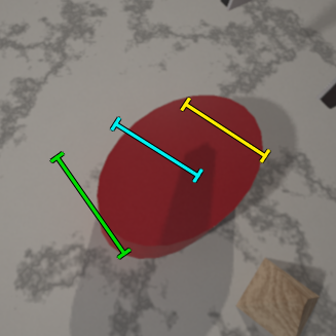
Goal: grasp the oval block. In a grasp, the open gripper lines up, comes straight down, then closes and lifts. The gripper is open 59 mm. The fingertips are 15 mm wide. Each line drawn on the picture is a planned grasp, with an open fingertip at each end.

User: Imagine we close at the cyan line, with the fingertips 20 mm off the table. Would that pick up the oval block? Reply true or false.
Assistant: false
